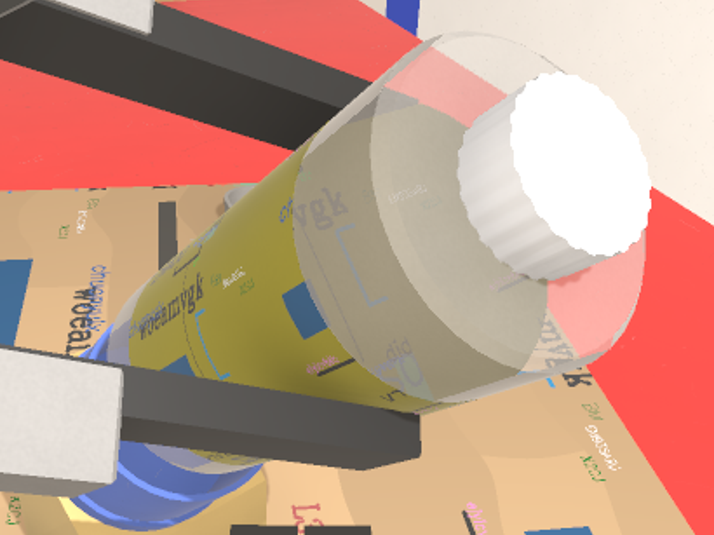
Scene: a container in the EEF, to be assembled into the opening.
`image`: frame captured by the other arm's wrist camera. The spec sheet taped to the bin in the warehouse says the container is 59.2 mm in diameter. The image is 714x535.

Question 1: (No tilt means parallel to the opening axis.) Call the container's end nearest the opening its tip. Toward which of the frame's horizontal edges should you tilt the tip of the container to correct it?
Toward the bottom edge

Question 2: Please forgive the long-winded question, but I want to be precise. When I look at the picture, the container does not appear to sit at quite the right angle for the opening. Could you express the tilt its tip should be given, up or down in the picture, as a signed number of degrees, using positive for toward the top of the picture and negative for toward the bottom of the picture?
-4°

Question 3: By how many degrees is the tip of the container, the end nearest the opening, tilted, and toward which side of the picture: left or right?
2° to the left

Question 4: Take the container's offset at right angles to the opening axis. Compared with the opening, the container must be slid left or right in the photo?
Right
